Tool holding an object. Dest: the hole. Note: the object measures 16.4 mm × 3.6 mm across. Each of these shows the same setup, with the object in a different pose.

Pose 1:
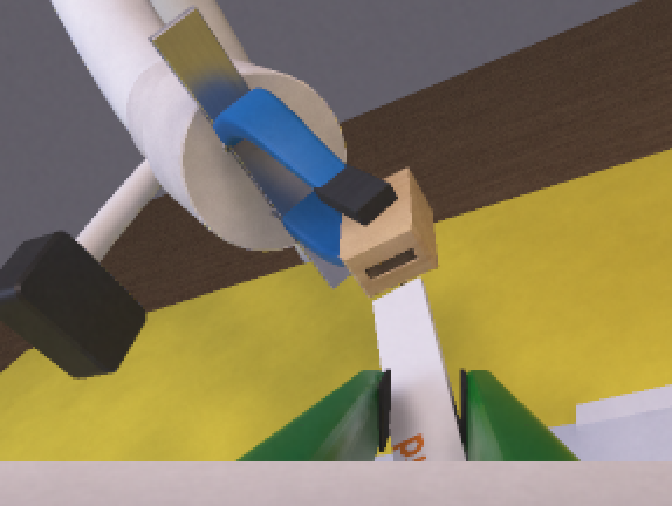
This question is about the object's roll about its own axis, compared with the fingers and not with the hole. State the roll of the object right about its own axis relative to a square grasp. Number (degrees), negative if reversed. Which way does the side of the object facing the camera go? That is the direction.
-25
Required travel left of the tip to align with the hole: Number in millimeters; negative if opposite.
2
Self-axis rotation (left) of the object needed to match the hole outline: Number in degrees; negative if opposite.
1
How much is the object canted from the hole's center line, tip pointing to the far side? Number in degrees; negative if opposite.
6

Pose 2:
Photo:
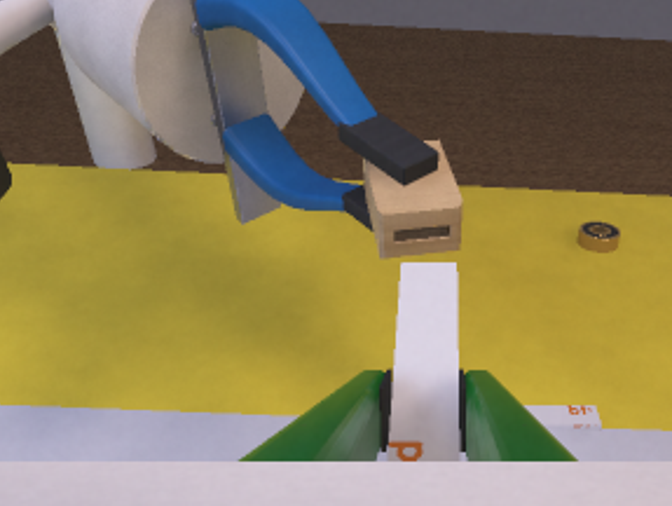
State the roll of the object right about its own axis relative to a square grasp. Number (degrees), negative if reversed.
0
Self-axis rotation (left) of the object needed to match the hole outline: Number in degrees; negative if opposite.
-2

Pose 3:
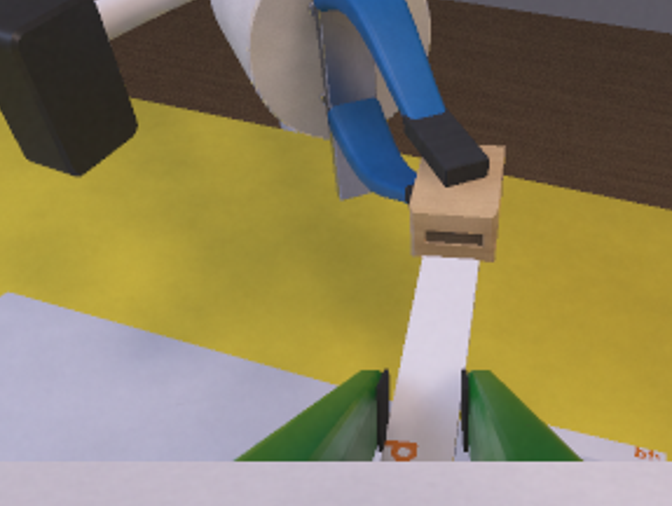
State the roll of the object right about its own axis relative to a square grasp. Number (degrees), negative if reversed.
0
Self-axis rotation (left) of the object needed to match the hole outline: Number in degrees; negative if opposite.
0
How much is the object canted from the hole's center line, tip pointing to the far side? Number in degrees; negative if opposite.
-2

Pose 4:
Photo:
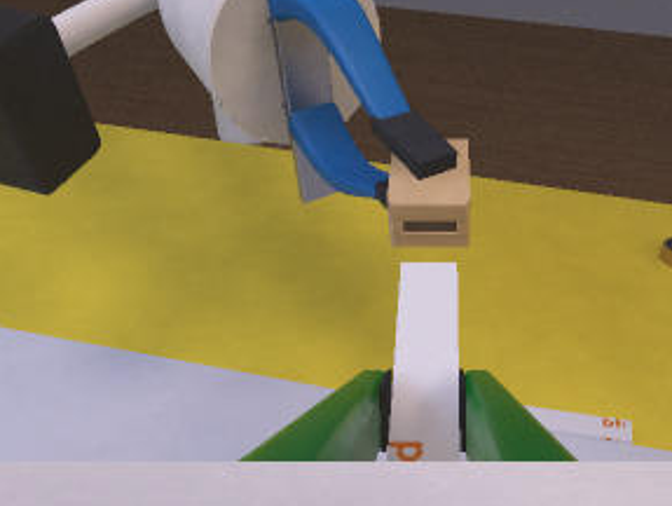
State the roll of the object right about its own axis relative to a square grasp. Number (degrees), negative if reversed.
0
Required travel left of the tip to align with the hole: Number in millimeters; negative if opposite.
0
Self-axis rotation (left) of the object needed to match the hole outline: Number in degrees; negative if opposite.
0
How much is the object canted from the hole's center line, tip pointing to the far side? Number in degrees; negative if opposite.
0

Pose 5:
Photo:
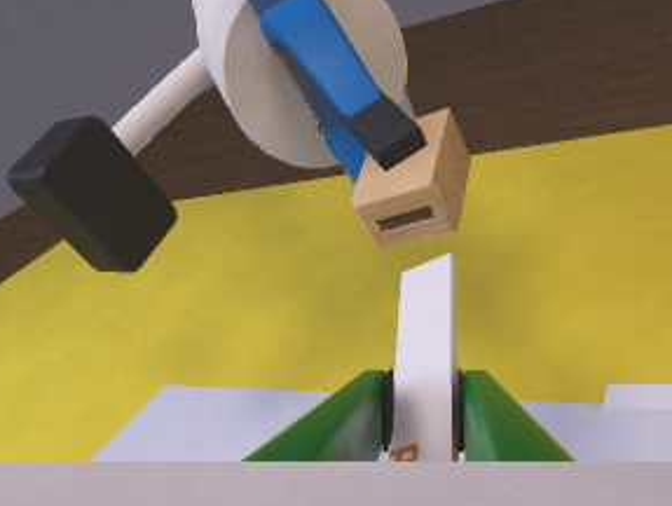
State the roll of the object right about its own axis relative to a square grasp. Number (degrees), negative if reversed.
-27
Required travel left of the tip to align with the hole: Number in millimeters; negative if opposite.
10
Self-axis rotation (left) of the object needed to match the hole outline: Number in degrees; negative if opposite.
-5
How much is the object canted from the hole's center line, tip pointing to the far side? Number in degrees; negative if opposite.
4

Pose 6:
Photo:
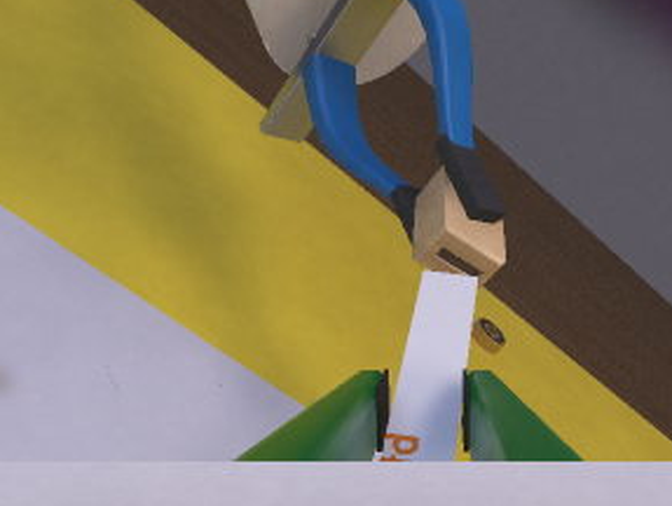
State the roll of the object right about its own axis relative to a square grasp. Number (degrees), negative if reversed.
4
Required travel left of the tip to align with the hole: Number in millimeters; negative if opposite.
-3
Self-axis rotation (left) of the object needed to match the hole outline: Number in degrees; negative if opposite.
-33
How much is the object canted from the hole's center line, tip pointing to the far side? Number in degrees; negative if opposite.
5

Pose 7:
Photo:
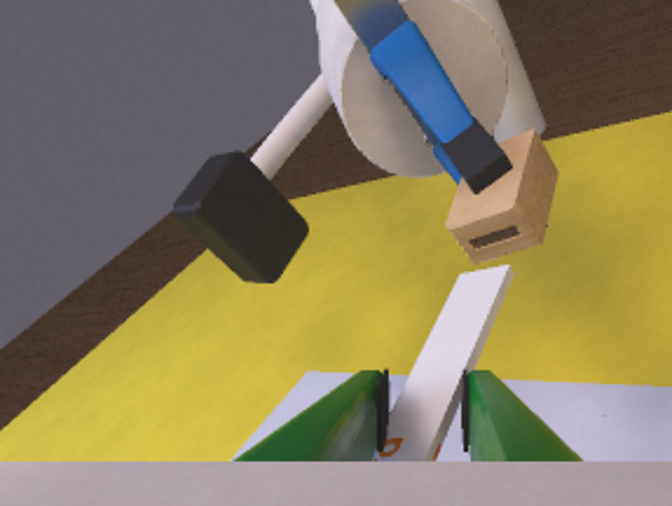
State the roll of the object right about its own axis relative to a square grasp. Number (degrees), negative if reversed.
-26
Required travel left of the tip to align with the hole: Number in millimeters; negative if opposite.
1
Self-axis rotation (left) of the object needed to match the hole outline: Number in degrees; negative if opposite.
5
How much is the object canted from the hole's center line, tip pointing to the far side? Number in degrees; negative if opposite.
6

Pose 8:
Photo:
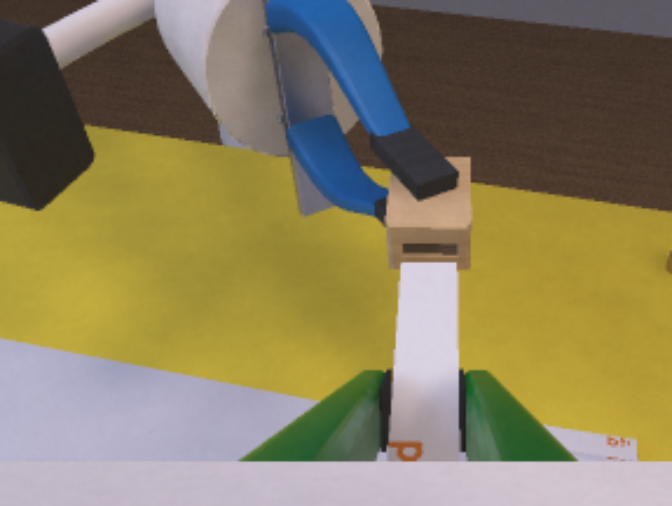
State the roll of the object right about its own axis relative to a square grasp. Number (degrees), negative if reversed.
0
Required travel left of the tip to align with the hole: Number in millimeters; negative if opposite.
0
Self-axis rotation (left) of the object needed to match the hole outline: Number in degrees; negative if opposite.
0
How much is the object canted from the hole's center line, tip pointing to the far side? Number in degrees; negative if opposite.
0
